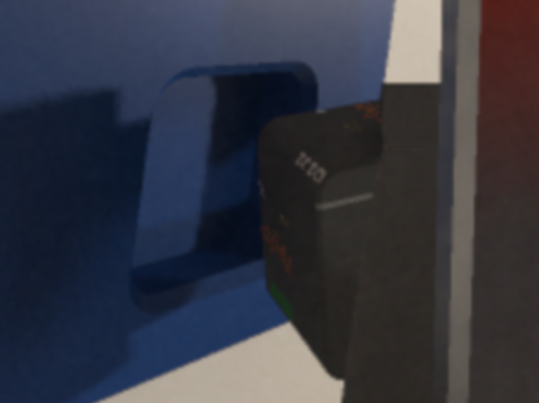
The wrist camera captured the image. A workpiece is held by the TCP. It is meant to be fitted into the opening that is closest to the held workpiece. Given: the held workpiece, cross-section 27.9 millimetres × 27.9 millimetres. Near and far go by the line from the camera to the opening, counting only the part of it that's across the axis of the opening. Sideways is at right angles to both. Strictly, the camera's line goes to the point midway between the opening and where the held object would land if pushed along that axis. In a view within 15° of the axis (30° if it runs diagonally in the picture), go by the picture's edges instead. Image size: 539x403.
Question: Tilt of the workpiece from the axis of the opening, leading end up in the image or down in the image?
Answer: Up

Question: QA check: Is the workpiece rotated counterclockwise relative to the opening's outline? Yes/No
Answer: Yes

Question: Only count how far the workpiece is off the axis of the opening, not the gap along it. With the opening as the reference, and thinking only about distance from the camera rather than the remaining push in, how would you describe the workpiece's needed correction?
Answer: Closer to the camera

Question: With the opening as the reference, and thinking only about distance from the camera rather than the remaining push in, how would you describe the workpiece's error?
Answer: Further from the camera than the target

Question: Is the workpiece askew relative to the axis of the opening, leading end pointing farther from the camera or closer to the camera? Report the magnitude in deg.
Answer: 24 degrees farther

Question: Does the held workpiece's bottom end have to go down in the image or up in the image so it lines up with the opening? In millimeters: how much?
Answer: 4 mm down

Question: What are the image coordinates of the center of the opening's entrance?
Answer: (233, 178)

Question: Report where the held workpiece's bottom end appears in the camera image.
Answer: (348, 193)

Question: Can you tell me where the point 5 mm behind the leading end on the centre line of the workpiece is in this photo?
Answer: (362, 205)

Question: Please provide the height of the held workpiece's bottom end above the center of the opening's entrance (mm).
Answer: 13

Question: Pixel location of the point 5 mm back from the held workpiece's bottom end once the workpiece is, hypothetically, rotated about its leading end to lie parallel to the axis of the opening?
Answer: (374, 203)

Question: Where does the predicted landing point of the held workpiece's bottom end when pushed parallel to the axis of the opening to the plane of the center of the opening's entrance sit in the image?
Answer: (284, 169)
